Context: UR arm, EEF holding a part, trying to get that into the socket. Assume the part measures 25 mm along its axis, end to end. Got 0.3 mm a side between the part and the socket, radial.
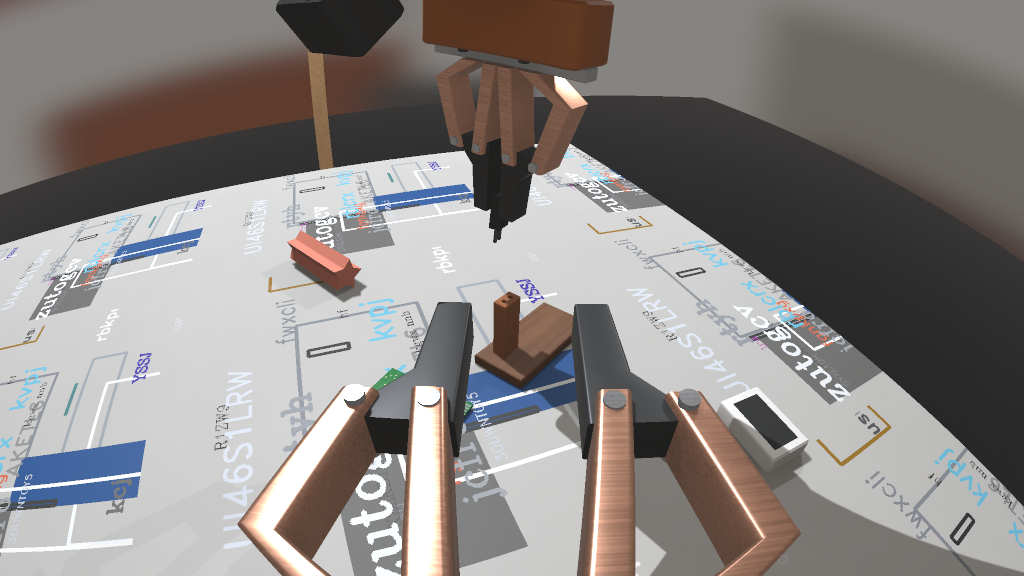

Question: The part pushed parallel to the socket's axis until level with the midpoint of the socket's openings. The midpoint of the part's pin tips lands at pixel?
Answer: (496, 278)
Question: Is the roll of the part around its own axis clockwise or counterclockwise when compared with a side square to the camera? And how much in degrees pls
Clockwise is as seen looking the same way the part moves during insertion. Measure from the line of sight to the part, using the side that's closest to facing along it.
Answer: Hard to tell from this view: somewhere between 50 degrees clockwise and 17 degrees clockwise. I'd look again from closer, or from another side.
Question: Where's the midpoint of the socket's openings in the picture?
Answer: (507, 298)
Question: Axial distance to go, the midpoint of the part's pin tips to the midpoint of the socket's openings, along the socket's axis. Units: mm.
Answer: 23.6 mm
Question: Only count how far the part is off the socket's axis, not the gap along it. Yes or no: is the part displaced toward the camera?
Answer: No
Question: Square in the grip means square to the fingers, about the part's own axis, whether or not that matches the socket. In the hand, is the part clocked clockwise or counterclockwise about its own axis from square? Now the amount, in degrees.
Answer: Unclear from this view: somewhere between 10 degrees clockwise and 22 degrees counterclockwise. A closer look or another angle would help.
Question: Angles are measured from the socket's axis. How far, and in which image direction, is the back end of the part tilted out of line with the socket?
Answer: 5° to the right
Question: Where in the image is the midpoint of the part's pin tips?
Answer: (496, 240)
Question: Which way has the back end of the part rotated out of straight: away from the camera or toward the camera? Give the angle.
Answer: Away from the camera, 7°
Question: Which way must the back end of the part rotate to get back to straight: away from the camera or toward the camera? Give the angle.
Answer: Toward the camera, 7°
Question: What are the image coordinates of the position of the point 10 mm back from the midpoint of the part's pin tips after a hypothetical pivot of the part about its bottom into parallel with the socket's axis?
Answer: (497, 223)
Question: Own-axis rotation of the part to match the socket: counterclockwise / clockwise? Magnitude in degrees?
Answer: Can't tell exactly from this view: somewhere between 28 degrees clockwise and 5 degrees counterclockwise. I'd look again from closer, or from another side.
